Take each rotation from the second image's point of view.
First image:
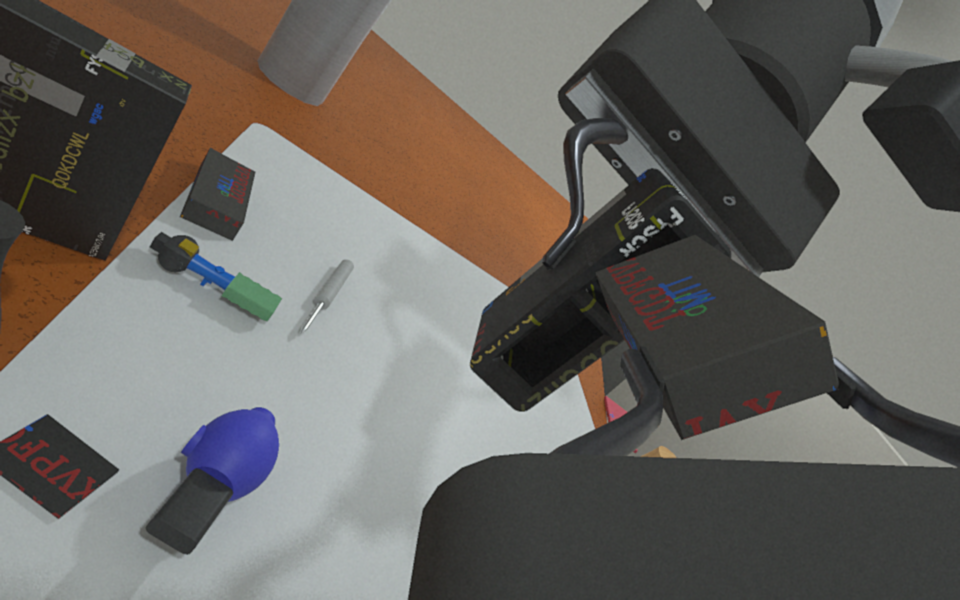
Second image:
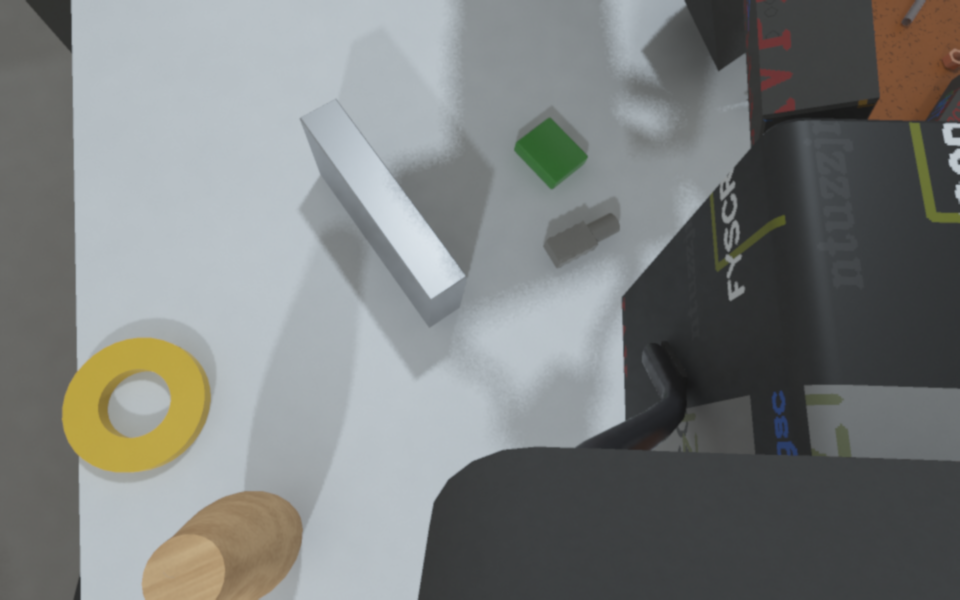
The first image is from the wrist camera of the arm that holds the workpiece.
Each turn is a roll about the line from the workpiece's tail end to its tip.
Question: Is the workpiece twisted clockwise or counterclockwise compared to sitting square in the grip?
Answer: Clockwise
